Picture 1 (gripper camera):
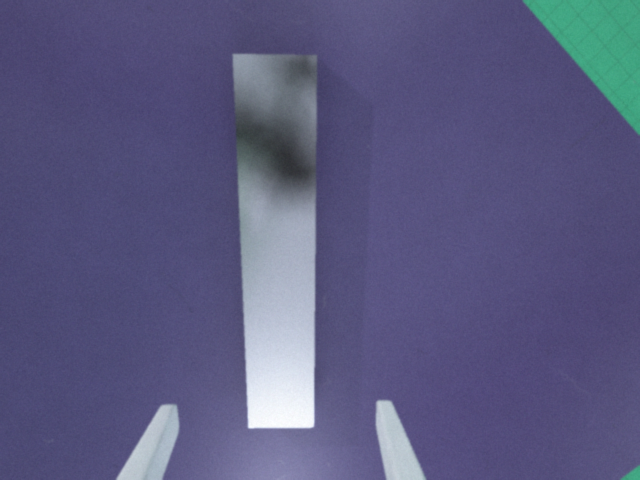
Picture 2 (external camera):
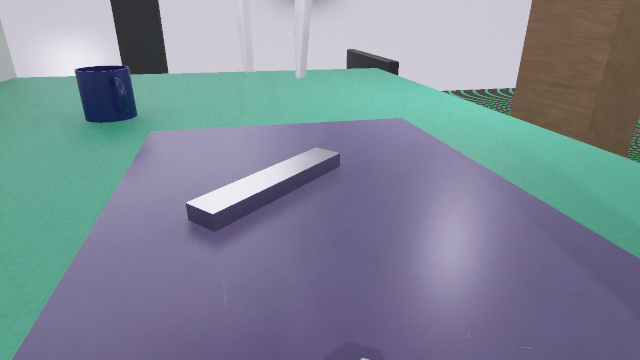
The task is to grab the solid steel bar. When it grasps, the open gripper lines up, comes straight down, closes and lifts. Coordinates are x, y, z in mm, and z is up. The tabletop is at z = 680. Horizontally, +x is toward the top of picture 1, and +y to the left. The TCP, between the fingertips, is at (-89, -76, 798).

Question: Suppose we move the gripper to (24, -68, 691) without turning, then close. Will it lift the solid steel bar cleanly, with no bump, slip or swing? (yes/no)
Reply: no
